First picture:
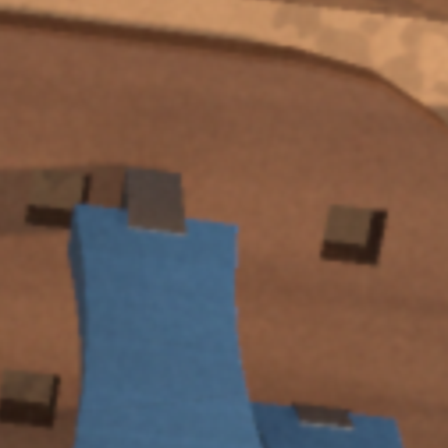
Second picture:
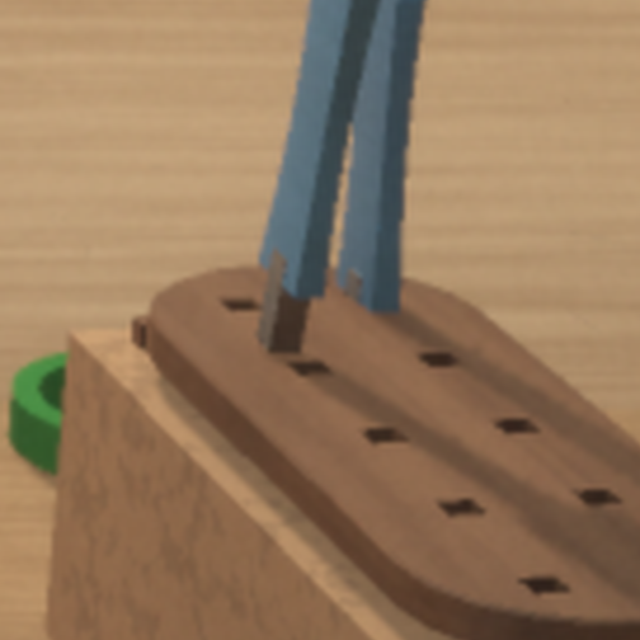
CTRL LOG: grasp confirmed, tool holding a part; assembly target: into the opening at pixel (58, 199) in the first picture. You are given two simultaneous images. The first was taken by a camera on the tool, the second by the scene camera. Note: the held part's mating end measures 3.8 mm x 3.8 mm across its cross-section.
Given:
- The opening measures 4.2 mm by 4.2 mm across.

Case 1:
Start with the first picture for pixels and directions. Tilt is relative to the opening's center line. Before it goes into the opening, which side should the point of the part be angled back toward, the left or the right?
It should be angled back toward the left.

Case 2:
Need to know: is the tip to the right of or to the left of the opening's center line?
right

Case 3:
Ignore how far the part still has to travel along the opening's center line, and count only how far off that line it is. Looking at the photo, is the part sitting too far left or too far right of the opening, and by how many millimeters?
Too far right, 6.3 mm

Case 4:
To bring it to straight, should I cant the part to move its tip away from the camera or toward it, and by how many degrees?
Tip away from the camera, 4.0°

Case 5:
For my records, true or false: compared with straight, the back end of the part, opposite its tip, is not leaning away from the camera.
False
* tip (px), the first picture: (149, 193)
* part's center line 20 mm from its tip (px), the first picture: (156, 316)
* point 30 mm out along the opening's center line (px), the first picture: (86, 355)
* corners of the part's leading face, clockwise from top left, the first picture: (126, 165), (180, 172), (172, 222), (118, 215)
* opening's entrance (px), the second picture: (310, 368)
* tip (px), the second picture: (278, 346)
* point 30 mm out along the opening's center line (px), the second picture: (330, 102)
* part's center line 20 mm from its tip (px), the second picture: (310, 174)
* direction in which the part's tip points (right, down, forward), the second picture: [-0.19, 0.91, 0.36]
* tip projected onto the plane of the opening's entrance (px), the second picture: (277, 349)
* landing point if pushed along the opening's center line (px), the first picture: (148, 192)
